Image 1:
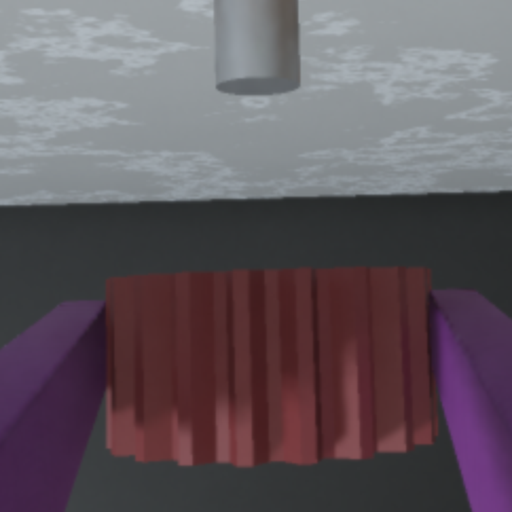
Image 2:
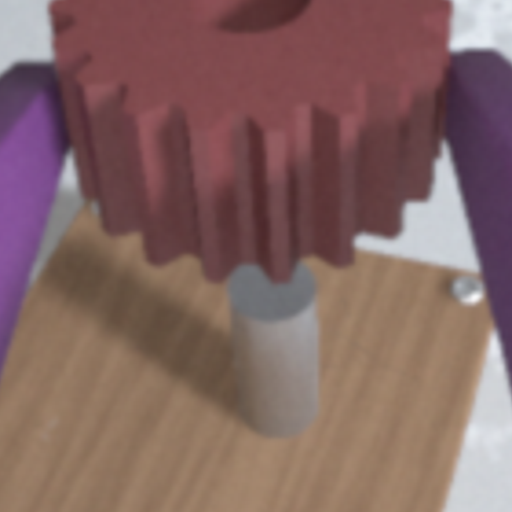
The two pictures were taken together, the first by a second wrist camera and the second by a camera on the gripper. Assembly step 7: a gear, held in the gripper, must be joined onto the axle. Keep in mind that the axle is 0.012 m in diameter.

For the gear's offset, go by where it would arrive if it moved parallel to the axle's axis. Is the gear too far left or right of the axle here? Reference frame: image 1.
right
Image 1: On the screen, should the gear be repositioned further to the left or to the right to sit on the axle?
It should be repositioned further to the left.
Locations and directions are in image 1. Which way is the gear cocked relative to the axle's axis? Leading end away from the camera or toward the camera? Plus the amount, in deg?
0°
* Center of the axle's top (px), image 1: x=258, y=86
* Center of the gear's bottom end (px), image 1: x=268, y=274
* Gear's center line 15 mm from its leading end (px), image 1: x=271, y=385
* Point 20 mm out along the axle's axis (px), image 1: x=262, y=228
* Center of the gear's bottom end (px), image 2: x=257, y=144
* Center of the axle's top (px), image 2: x=271, y=287
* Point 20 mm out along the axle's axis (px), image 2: x=266, y=183
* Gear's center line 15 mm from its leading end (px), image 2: x=252, y=46
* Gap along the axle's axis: 26.4 mm
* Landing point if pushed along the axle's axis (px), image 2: x=266, y=286
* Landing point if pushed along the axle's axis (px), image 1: x=263, y=86
